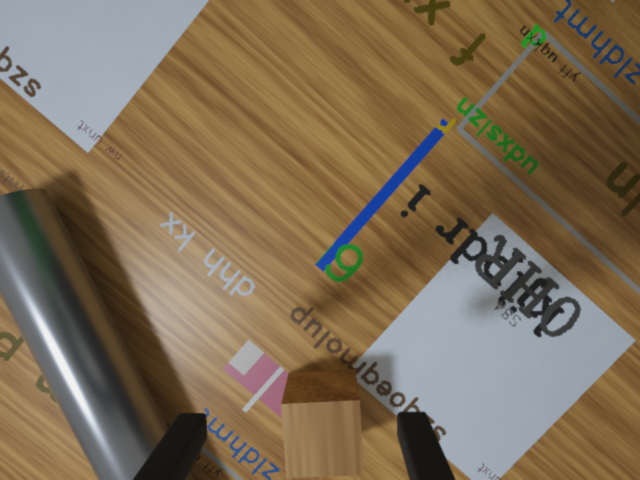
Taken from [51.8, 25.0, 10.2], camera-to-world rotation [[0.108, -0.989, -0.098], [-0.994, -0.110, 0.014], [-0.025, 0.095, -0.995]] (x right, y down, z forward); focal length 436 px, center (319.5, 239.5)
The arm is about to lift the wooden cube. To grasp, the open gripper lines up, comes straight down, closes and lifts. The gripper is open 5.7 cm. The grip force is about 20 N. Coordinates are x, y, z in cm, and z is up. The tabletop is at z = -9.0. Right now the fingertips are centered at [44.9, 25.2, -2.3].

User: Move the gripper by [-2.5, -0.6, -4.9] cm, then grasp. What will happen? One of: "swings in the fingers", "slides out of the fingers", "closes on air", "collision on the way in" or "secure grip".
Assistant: secure grip
